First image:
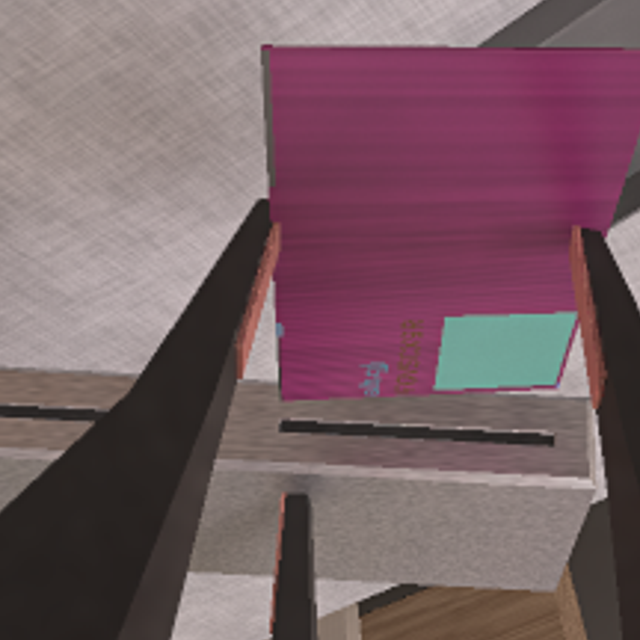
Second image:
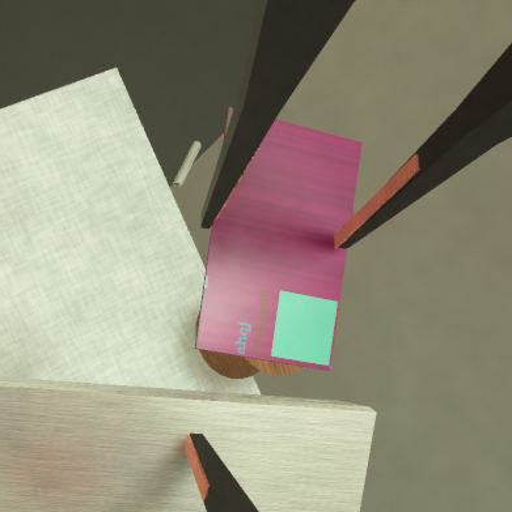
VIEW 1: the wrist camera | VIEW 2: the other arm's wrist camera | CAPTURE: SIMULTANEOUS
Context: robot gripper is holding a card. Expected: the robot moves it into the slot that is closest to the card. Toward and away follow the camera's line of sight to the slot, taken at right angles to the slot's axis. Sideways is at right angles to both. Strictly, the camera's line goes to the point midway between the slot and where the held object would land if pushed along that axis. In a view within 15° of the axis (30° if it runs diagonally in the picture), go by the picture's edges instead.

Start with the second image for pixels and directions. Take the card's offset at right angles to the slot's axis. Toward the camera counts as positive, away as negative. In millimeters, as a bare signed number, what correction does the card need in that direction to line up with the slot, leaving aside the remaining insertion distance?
2.6
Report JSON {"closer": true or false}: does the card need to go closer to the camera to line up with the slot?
{"closer": true}
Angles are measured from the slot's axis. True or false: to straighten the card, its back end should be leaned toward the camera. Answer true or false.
true
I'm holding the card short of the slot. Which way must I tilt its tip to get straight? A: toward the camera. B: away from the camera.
B
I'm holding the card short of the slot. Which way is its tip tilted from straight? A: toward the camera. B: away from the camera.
A
